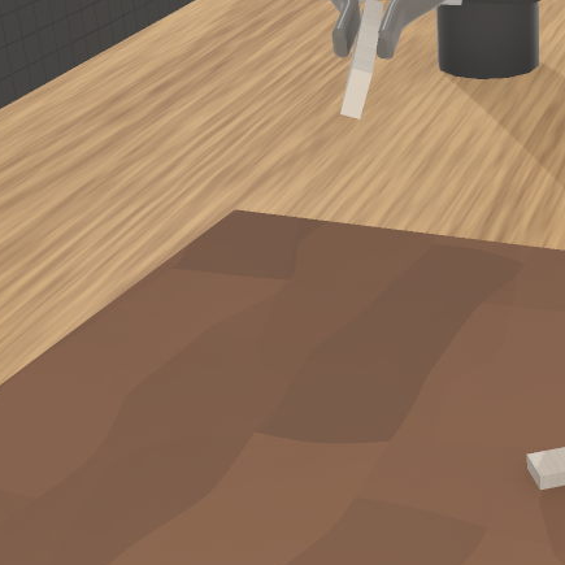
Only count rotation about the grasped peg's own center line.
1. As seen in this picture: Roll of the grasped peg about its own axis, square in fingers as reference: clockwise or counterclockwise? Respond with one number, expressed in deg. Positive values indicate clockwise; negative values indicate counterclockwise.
17
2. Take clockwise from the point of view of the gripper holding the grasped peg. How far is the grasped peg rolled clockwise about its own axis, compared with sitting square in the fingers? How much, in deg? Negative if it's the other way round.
-17
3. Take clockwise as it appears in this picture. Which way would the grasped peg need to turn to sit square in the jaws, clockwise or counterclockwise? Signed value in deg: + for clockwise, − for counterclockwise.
-17
